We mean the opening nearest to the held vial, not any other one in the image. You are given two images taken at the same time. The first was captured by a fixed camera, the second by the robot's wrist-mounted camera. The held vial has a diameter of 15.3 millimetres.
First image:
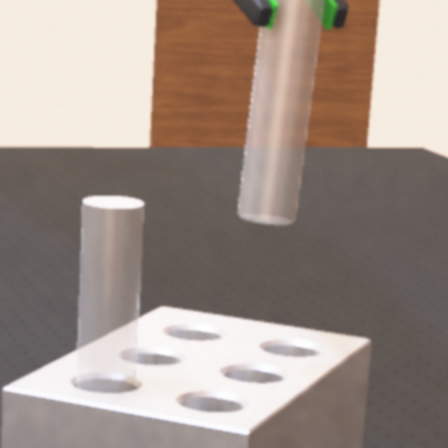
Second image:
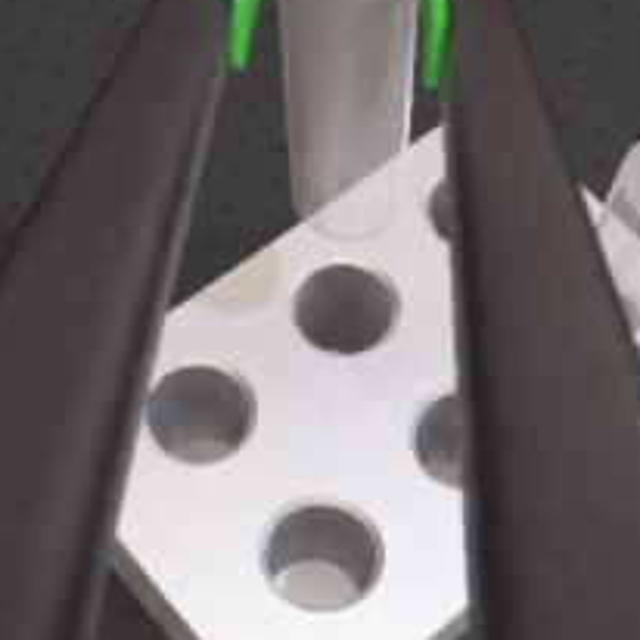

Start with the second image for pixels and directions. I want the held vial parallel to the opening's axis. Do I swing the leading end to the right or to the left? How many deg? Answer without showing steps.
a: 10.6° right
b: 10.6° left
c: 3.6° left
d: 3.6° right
c

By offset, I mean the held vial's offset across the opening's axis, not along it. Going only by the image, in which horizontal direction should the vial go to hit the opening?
Rightward

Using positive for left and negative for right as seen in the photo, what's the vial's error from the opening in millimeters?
+1.5 mm

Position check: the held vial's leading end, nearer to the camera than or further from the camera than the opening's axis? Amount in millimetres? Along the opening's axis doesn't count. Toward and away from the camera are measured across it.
Nearer, 2.7 mm

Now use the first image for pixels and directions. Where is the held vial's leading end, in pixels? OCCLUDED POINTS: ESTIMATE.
[266, 219]

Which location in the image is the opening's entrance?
[254, 373]

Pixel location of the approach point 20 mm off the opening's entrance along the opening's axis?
[259, 301]

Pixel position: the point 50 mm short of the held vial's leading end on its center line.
[290, 26]

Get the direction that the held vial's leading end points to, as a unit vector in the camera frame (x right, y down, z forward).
[-0.11, 0.95, 0.29]

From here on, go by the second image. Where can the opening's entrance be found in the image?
[343, 305]

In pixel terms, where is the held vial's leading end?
[348, 194]

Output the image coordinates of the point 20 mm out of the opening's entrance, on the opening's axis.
[351, 250]

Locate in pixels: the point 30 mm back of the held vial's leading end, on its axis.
[348, 67]

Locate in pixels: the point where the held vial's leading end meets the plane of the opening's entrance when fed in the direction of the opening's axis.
[332, 318]

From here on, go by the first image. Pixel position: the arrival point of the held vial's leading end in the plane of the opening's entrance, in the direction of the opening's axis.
[255, 370]
